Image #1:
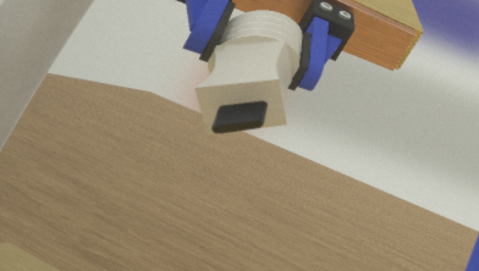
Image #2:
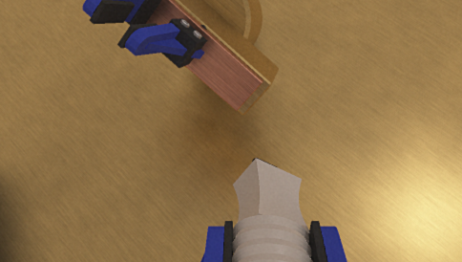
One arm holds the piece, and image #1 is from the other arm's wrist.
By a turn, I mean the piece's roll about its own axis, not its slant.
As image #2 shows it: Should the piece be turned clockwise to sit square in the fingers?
no
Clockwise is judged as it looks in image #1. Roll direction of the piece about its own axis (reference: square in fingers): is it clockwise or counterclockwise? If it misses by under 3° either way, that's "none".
counterclockwise
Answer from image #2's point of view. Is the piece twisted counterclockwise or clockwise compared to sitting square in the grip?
clockwise
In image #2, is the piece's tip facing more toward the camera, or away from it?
away
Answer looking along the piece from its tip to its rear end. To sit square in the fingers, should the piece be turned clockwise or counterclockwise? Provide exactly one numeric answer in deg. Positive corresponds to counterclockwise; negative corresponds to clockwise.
-32
